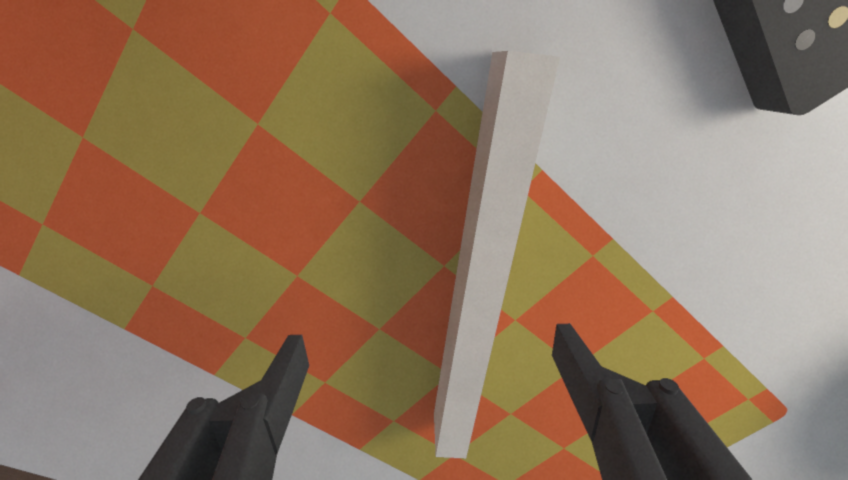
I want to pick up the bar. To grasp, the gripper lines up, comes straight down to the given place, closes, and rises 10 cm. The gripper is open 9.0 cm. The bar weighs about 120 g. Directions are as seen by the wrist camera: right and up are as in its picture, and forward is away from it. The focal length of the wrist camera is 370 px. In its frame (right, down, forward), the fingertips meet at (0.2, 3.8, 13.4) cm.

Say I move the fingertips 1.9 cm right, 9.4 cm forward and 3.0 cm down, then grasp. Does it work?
Yes.

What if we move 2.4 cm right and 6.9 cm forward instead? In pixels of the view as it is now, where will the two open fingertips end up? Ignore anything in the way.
(390, 312) and (553, 306)

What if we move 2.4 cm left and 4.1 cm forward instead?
(282, 324) and (472, 317)

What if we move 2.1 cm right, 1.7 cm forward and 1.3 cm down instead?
(369, 370) and (589, 361)
